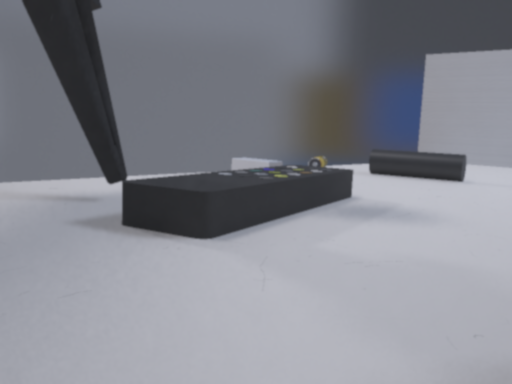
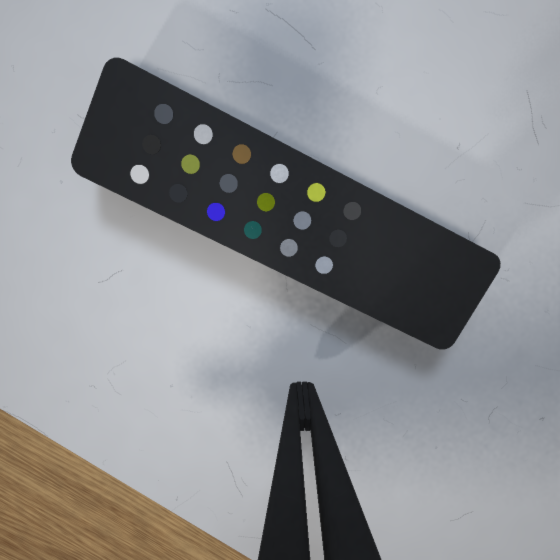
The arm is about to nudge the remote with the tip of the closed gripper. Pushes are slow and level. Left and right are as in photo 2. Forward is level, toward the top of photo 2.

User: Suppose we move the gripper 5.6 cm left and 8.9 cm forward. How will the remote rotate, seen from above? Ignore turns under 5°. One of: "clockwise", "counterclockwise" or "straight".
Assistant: clockwise

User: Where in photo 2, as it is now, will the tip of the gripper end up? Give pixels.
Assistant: [169, 189]

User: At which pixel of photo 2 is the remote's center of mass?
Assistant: [292, 216]

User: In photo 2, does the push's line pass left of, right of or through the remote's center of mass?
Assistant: Left of it
